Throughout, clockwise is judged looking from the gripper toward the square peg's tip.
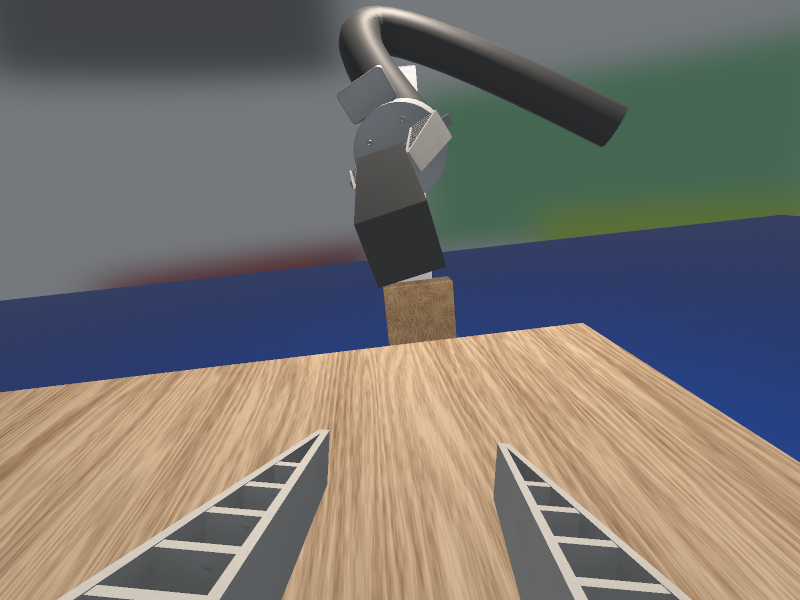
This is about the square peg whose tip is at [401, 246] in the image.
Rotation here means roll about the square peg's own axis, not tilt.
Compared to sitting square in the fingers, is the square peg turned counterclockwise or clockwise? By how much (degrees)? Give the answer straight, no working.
17 degrees counterclockwise
